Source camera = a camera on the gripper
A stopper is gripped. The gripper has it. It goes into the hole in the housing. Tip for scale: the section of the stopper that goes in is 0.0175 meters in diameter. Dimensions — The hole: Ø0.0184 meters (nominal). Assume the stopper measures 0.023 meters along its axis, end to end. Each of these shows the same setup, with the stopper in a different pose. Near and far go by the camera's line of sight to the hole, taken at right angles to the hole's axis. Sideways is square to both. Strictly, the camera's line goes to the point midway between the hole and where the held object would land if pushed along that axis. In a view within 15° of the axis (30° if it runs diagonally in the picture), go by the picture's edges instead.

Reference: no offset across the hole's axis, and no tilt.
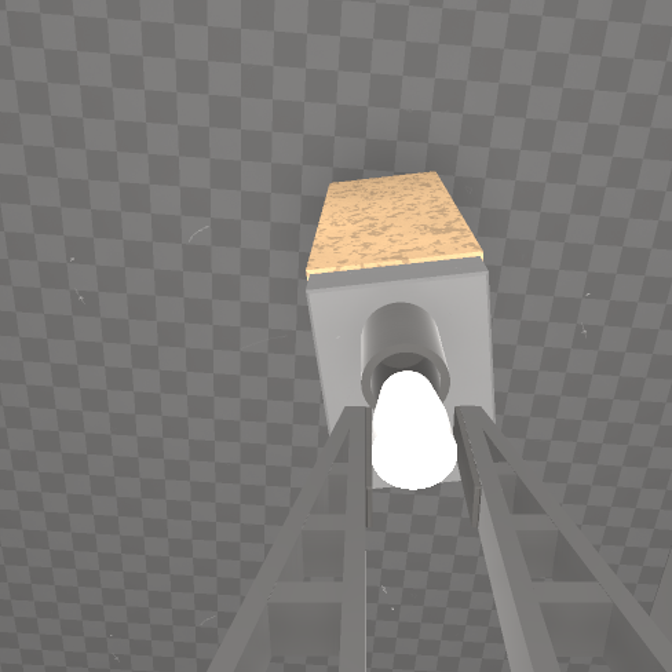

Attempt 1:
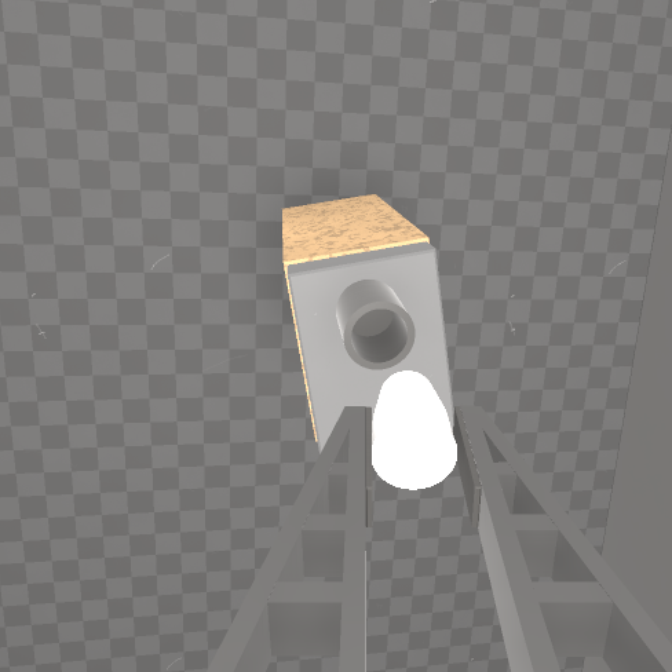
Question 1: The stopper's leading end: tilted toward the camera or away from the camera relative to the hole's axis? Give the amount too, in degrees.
Toward, 2.2 degrees

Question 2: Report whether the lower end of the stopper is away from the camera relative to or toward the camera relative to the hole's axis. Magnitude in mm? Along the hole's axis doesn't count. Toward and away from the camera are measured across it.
0 mm
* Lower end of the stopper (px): (406, 393)
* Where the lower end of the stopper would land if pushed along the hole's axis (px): (380, 335)
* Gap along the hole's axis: 40 mm
